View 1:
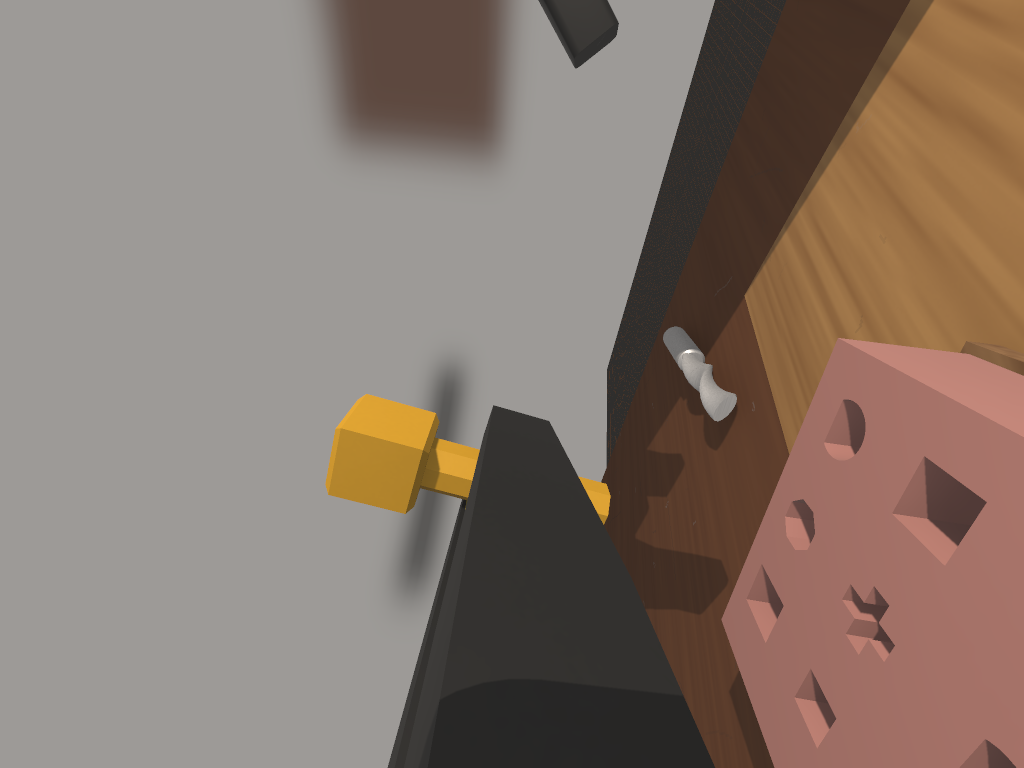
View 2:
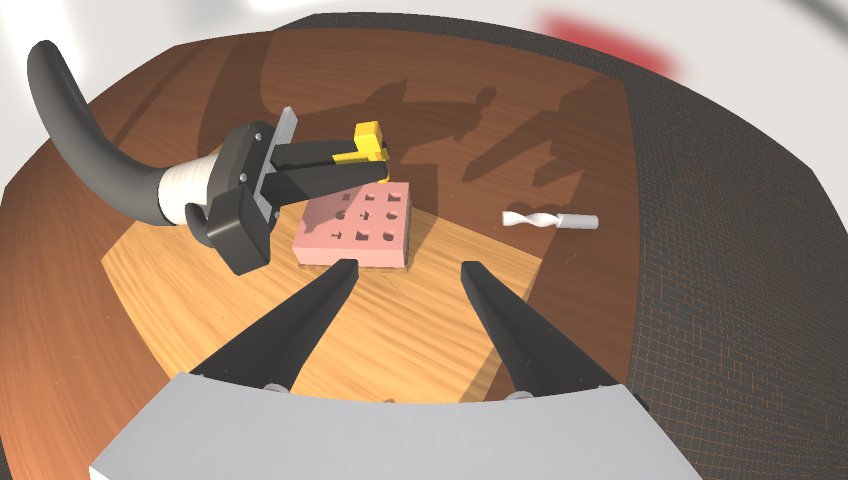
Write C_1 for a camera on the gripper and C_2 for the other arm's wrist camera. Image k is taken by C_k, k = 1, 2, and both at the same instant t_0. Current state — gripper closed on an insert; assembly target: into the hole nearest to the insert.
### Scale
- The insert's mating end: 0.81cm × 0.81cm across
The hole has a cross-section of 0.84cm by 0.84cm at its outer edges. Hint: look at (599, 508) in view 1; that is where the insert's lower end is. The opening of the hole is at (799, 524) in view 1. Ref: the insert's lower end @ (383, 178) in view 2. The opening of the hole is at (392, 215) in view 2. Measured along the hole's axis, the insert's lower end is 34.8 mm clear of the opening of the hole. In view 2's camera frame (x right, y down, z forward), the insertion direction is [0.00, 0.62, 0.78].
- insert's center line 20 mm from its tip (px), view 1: (489, 479)
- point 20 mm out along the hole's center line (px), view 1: (682, 506)
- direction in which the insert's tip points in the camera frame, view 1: [0.95, 0.28, 0.12]
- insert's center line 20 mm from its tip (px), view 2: (376, 158)
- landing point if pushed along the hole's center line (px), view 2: (387, 214)
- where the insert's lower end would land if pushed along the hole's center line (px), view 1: (806, 540)
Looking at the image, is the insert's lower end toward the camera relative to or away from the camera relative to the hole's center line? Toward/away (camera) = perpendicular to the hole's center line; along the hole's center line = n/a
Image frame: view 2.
away
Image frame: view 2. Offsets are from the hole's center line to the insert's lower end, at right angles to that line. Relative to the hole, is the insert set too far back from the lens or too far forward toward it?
Too far back from the lens, 1.2 mm.
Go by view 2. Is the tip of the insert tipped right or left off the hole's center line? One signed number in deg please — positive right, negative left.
8.3
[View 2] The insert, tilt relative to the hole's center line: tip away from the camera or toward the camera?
away
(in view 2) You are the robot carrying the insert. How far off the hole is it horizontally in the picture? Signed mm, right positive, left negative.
-2.9 mm
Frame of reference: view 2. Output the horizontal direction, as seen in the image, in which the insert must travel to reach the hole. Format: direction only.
right
